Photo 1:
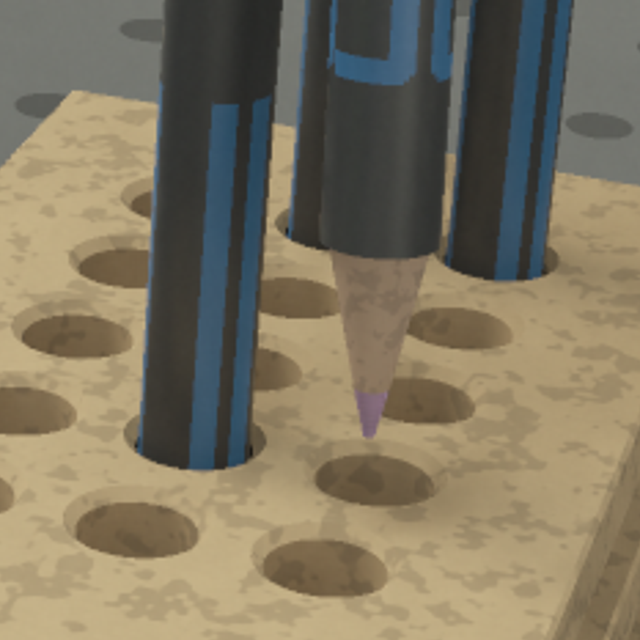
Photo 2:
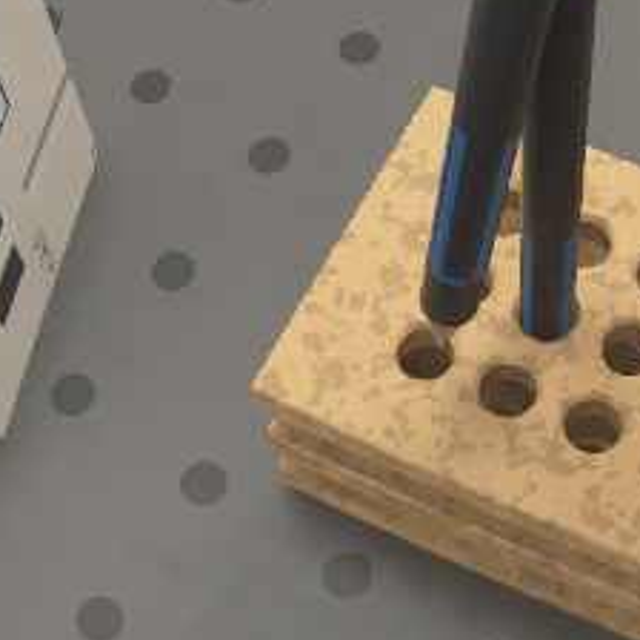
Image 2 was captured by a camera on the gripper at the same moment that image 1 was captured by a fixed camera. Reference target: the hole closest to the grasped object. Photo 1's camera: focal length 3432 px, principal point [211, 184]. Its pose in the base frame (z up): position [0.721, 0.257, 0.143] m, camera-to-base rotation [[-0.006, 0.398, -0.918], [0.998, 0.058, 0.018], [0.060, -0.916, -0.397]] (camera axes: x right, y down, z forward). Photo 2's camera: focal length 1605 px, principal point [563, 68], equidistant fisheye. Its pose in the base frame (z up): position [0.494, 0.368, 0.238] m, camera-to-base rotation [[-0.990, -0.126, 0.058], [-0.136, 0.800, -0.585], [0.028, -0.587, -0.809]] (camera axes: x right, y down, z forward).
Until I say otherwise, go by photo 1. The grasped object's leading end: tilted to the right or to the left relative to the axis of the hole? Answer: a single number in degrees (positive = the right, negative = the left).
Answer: 2
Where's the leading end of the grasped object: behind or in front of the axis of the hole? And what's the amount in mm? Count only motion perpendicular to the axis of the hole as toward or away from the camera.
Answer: 3.0 mm behind
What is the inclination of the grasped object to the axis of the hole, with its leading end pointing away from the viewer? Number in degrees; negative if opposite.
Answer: -7
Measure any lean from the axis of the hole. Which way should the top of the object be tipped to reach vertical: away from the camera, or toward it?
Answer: toward
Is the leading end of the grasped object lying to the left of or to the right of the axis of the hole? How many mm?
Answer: 2.1 mm right
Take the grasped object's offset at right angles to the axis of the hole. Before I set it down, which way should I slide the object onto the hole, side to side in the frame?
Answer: Left
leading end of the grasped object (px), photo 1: [368, 435]
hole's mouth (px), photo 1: [326, 559]
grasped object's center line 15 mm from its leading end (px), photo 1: [381, 219]
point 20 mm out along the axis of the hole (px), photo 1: [349, 286]
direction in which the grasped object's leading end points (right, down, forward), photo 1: [-0.04, 0.96, 0.28]
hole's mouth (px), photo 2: [424, 351]
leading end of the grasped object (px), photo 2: [439, 344]
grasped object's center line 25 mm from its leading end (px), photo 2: [458, 257]
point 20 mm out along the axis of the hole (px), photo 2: [417, 286]
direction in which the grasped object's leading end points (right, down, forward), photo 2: [-0.16, 0.58, 0.80]
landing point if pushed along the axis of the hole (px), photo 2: [441, 369]
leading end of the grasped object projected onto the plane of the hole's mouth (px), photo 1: [359, 539]
